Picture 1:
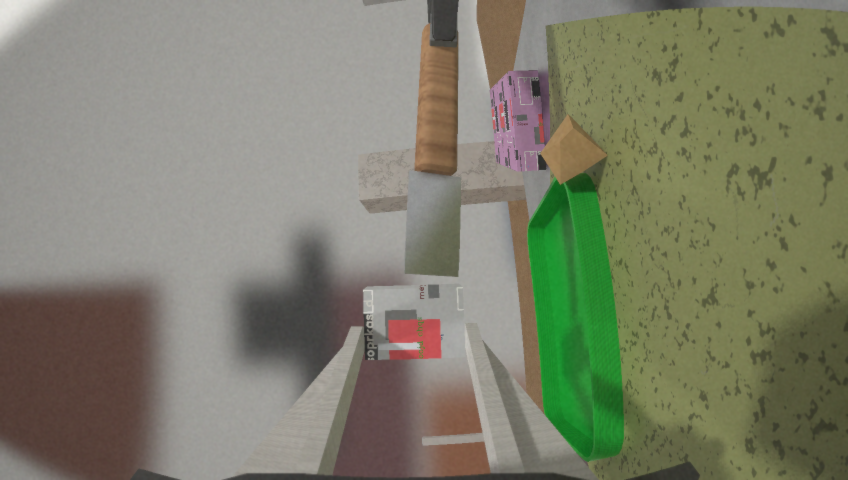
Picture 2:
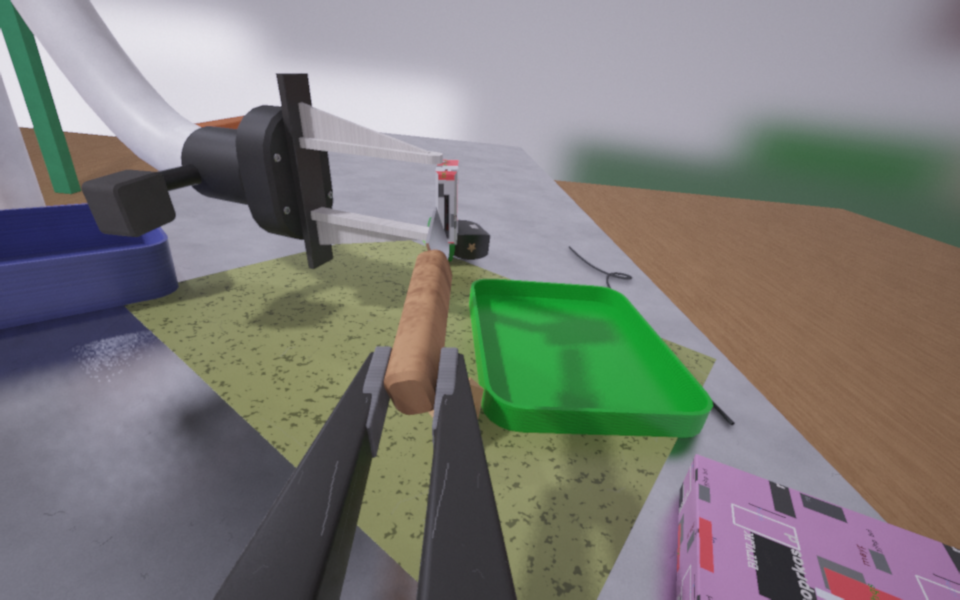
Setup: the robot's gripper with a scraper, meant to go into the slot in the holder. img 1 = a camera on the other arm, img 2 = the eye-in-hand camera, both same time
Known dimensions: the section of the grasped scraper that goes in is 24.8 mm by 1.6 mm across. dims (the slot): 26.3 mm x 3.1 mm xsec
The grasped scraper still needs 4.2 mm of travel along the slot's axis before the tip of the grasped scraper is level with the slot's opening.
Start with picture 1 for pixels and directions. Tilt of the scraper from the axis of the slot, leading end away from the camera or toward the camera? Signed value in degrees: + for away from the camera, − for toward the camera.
1
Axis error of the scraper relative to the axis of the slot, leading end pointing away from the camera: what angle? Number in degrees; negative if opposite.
1
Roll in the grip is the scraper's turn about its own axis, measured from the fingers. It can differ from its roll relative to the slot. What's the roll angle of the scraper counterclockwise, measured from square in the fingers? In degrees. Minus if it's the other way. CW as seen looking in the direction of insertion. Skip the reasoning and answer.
15
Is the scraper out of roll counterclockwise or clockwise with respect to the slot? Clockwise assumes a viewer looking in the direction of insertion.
Counterclockwise
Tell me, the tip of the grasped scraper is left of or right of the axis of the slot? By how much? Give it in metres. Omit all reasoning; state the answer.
Right, 0.0040 m
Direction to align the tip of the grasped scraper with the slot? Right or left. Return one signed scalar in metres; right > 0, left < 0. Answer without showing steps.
-0.0040
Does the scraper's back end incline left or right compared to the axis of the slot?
Right
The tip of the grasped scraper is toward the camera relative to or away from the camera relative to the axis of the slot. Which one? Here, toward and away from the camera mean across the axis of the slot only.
Toward
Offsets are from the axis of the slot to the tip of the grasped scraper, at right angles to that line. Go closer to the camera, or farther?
Farther.
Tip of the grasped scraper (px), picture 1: (431, 275)
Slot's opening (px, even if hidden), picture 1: (422, 285)
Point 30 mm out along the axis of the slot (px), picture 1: (420, 219)
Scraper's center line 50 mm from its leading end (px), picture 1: (435, 167)
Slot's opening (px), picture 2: (446, 217)
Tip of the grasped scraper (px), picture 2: (442, 226)
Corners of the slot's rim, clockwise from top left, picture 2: (444, 194), (449, 194), (449, 239), (444, 239)
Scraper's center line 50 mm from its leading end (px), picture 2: (434, 269)
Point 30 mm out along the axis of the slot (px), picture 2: (444, 236)
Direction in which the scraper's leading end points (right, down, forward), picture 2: [0.02, -0.55, 0.83]
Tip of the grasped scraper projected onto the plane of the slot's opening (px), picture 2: (442, 224)
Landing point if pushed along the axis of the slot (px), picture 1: (432, 284)
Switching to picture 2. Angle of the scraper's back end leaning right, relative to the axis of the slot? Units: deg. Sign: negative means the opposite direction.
-1
